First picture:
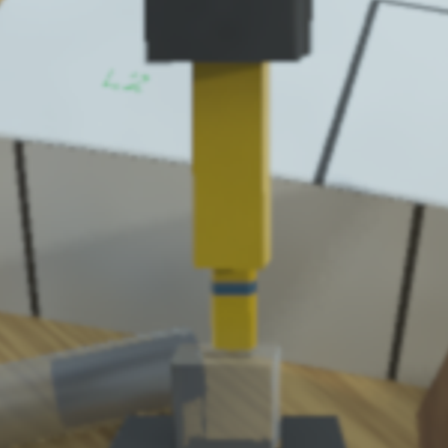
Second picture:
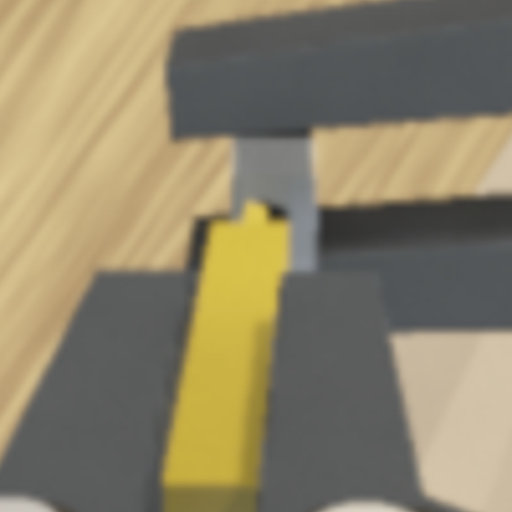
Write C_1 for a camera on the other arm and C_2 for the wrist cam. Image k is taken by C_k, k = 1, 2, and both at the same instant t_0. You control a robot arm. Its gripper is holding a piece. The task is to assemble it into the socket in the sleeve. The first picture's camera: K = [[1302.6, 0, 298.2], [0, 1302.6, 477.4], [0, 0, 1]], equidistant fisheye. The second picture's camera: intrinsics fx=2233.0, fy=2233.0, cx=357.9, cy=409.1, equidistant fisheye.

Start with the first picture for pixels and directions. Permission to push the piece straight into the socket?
Not yet. Tilt the piece's tail end 2 degrees toward the viewer, pivoting on its tip. Move the piece 0.8 mm to the left and 1.1 mm toward the viewer. Then guide it straight in.
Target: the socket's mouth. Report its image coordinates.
(225, 354)
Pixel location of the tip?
(233, 348)
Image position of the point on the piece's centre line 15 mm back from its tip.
(231, 190)
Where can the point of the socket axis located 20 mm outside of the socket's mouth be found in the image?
(221, 141)
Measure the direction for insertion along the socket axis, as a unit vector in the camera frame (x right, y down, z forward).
[0.00, 0.92, 0.40]
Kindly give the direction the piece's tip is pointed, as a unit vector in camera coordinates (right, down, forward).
[0.00, 0.93, 0.37]
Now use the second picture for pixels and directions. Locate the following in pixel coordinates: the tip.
(256, 229)
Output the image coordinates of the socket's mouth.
(273, 236)
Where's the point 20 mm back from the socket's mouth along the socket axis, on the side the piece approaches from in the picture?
(274, 339)
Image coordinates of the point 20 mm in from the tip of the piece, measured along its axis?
(242, 331)
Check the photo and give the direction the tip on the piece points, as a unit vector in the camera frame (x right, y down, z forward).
[0.00, -0.39, 0.92]
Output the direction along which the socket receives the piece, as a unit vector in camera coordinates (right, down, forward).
[-0.04, -0.40, 0.92]
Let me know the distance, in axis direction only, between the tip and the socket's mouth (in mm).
0.2
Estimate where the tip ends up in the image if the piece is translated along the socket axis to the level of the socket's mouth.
(256, 228)
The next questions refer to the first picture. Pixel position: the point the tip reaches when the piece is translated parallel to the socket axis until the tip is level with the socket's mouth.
(233, 350)
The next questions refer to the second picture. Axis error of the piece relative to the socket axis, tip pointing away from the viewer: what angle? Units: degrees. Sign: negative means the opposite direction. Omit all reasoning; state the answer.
0
